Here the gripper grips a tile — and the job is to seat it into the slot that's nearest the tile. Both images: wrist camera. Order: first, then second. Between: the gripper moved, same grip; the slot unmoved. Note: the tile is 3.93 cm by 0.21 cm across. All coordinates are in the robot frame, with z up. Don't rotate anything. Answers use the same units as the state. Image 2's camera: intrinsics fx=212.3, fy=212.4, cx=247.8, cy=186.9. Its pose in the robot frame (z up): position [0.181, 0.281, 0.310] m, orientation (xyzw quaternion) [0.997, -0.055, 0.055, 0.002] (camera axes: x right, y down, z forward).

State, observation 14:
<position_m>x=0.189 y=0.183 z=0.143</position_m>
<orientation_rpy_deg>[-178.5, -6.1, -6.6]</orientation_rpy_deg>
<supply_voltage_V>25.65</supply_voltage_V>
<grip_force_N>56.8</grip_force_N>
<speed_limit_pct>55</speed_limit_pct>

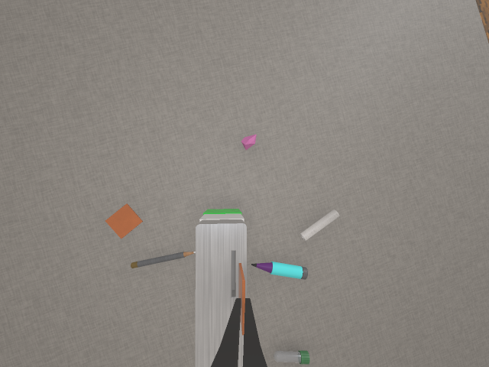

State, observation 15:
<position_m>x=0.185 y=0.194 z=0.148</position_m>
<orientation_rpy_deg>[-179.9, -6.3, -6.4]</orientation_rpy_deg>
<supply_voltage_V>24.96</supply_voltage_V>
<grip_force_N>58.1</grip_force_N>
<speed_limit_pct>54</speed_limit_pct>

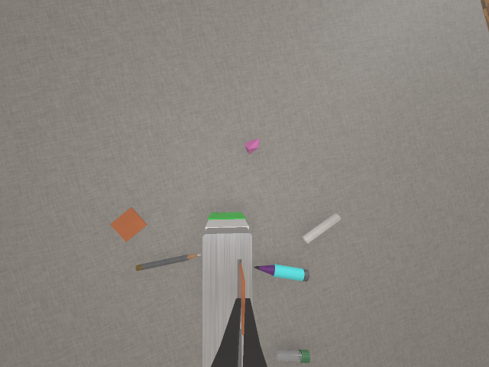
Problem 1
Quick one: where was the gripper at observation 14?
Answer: x=0.189 y=0.183 z=0.143
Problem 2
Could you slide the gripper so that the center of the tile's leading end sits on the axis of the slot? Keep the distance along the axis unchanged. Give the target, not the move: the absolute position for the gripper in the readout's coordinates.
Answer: x=0.185 y=0.194 z=0.148
